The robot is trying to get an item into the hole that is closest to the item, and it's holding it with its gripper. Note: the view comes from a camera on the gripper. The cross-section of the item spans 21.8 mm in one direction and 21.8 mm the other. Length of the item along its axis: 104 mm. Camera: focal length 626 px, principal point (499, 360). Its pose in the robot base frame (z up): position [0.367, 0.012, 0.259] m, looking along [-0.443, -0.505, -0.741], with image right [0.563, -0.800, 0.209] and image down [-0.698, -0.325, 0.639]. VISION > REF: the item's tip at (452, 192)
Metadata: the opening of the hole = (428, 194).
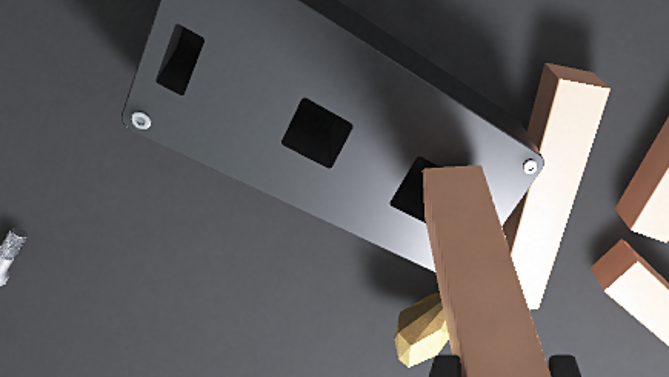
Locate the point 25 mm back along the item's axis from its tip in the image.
(463, 233)

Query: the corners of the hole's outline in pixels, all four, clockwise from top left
(418, 154), (469, 183), (438, 230), (388, 204)

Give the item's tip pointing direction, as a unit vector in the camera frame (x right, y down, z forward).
[-0.19, -0.73, 0.65]

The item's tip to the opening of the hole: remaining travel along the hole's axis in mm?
3.5 mm

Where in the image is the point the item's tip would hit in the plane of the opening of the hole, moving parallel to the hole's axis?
(451, 188)

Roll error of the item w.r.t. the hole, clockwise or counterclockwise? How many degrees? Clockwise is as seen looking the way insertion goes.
counterclockwise, 34.0°

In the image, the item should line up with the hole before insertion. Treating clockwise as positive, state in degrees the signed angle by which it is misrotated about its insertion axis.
-34.0°

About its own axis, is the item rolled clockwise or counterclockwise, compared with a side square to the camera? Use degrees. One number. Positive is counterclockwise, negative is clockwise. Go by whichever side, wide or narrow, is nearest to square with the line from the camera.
-12.1

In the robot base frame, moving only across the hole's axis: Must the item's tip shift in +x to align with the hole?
no

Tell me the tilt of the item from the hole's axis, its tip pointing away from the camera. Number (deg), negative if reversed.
-7.1

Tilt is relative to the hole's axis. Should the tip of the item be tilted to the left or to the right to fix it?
The tip should be tilted to the left.

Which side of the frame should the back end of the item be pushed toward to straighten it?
Right

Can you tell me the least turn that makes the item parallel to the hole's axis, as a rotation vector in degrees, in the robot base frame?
[-4, 7, 0]
